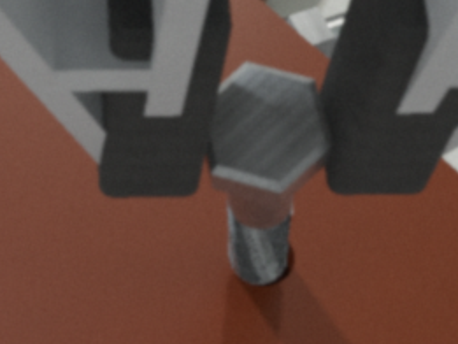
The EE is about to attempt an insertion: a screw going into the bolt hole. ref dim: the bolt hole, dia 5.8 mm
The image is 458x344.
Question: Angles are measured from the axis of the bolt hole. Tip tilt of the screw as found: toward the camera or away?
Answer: As found, the tip is tilted 15° away from the camera.

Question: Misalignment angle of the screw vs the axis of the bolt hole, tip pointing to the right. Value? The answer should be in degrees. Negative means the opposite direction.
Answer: 3

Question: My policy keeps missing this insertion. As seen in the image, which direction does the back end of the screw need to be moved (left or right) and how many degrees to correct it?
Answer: Right, 3 degrees

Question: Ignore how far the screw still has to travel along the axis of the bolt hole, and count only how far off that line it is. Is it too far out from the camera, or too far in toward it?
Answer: Too far in toward the camera, 1.1 mm.
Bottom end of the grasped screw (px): (258, 257)
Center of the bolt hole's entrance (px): (262, 256)
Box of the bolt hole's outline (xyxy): [230, 228, 294, 285]
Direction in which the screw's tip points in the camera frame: [0.13, 0.25, 0.96]
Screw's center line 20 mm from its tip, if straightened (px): (291, 138)
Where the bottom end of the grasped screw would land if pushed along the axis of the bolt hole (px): (255, 266)
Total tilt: 15°
